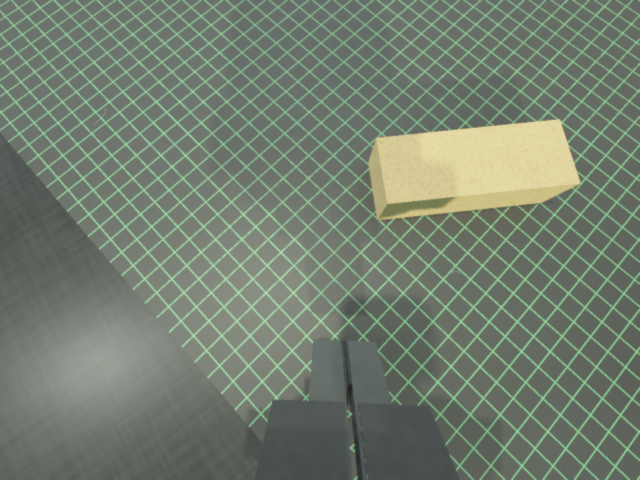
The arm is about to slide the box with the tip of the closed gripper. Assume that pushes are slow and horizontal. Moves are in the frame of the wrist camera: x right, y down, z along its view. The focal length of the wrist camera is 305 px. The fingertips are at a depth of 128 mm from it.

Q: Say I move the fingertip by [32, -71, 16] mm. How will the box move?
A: It slides, and turns clockwise by about 15° (seen from above).
